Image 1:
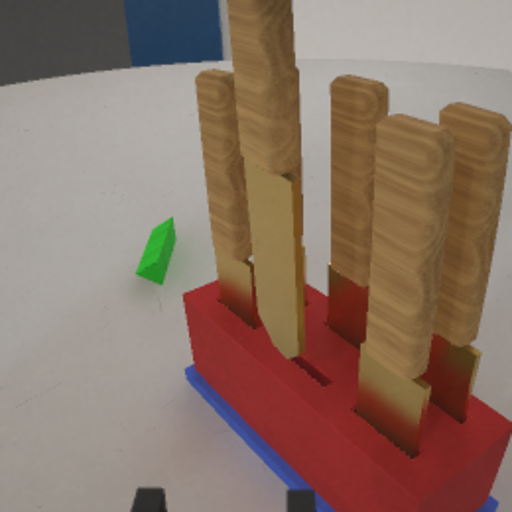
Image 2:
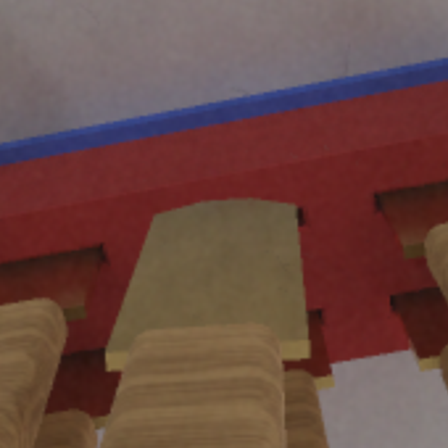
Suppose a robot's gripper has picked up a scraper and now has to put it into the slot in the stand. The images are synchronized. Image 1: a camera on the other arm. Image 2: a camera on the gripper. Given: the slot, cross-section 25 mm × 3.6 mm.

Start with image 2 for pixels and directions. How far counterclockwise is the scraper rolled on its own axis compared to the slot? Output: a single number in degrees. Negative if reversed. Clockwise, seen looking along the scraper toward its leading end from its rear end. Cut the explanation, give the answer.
-6

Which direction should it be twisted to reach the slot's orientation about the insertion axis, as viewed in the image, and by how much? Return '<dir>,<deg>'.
counterclockwise,6

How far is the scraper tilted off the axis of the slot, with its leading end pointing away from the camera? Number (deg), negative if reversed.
2

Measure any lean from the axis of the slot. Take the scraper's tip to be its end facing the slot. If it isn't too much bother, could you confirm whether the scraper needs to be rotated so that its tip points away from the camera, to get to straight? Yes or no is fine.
No

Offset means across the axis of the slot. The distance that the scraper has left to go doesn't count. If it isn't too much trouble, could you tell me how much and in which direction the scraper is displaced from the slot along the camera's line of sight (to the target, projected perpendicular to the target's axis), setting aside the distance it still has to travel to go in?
9.0 mm toward the camera

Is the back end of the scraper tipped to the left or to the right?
left

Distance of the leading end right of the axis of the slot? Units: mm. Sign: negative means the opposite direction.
-1.9

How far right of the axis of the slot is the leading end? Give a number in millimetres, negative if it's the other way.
-1.9
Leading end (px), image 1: [281, 351]
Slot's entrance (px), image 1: [303, 362]
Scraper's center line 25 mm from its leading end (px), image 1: [277, 285]
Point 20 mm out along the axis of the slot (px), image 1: [303, 312]
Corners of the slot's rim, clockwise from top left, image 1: [277, 346], [285, 342], [332, 380], [324, 385]
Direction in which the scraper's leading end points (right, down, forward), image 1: [0.06, 0.74, 0.66]
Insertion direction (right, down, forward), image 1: [0.05, 0.79, 0.62]
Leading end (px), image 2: [227, 202]
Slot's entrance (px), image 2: [239, 230]
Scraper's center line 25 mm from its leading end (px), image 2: [221, 250]
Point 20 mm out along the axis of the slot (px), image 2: [242, 271]
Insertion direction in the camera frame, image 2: [-0.03, -0.35, 0.93]
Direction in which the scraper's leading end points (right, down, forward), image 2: [0.03, -0.32, 0.95]
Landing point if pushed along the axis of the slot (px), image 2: [226, 185]
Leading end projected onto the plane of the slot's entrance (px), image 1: [282, 375]

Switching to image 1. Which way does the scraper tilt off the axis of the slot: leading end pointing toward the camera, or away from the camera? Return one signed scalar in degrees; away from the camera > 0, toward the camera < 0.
4

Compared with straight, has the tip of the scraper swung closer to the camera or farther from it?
farther

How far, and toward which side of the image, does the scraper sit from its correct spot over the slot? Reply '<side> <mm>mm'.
left 6.9mm

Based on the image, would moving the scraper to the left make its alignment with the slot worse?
Yes
